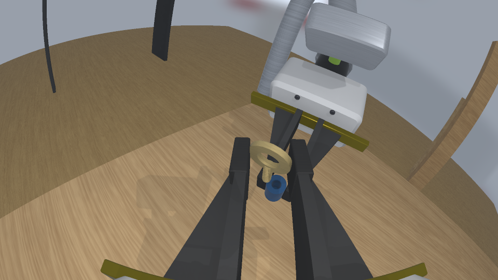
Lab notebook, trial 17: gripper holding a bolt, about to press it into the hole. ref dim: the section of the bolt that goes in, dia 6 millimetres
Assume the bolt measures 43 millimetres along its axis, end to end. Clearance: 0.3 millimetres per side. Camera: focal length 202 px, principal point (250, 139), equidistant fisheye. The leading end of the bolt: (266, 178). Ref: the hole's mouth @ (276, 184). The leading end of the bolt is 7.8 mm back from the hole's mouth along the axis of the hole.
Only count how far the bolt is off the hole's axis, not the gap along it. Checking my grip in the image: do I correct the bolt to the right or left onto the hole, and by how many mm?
Right, 8 mm
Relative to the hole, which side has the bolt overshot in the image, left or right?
Left
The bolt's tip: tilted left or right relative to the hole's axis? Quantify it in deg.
0°
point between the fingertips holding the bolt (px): (269, 153)
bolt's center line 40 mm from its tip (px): (271, 150)
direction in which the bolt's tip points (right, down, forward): [0.01, 0.52, 0.85]
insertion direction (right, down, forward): [0.01, 0.52, 0.85]
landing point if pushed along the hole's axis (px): (265, 182)
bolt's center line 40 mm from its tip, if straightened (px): (271, 150)
